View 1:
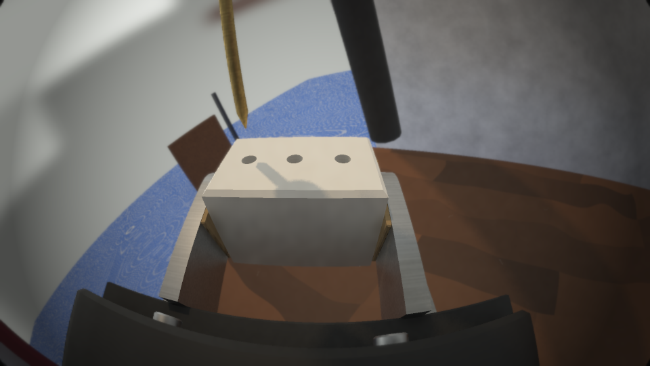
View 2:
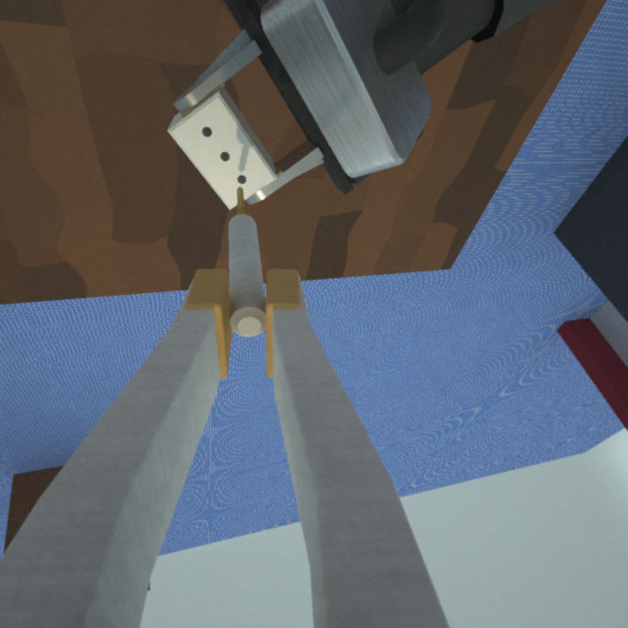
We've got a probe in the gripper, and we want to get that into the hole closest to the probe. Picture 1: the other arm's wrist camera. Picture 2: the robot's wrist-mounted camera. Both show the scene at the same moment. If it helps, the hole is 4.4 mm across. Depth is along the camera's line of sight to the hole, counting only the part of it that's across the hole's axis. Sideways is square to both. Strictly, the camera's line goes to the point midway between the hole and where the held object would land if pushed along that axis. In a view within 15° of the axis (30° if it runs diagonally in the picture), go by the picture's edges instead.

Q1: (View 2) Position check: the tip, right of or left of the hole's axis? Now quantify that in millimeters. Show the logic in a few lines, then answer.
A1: Tip at (239, 186), hole at (241, 179)
Gap along the axis ≈ 9.0 mm
Pushed straight in, it lands at (239, 180)
Its miss has a component of 2.5 px left
Scale that way ≈ 2.13 px/mm
Offset = 2.5 / 2.13 = 1.2 mm
So: 1.2 mm left
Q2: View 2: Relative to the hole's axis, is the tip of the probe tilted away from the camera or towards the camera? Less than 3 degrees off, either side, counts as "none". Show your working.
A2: If it were straight, the probe would be seen about 19° from end-on
It's seen about 21° from end-on
Its back end leans 21 - 19 = 2° away from the camera, so its tip points towards the camera
So: none
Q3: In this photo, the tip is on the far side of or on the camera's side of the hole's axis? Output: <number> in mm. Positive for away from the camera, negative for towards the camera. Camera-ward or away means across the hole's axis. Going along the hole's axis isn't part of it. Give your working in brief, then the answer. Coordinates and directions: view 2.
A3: View 2: tip at (239, 186), hole at (241, 179)
View 1: tip at (245, 128), hole at (249, 159)
Let g be the gap along the axis, d the offset away from view 2's camera, and s the offset to the right in view 2
s ≈ -1.1 mm
In view 2 it looks 3.1 mm out along the axis: 0.31 g + 0.95 d + 0.01 s = 3.1
In view 1 it looks 8.2 mm out along the axis: 0.86 g + 0.42 d - 0.28 s = 8.2
Solving: g = 9.0 mm, d = 0.3 mm
So: +0.3
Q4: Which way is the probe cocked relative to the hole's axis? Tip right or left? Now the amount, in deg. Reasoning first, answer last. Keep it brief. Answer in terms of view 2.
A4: Tip at (239, 186)
50 mm back along its center line: (243, 237)
If it were straight, that would be at (241, 232)
The difference has a component of 1.9 px right
At about 2.73 px/mm, that's 1.9 / 2.73 = 0.7 mm
Its back end leans asin(0.7 / 50) = 1° that way, so its tip points left
So: 1 degree left
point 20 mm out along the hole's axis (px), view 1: (236, 89)
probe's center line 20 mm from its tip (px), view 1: (231, 52)
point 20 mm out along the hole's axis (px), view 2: (242, 194)
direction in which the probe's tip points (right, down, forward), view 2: [-0.15, -0.60, 0.79]
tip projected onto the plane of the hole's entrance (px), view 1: (251, 157)
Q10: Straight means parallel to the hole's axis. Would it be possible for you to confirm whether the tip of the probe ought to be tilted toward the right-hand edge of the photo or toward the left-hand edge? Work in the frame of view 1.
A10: It ought to be tilted toward the left-hand edge.
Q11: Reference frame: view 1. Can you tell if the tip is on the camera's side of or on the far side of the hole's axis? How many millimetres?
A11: 0.9 mm to the far side
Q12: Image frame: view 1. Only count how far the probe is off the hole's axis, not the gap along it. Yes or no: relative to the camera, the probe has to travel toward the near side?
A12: Yes
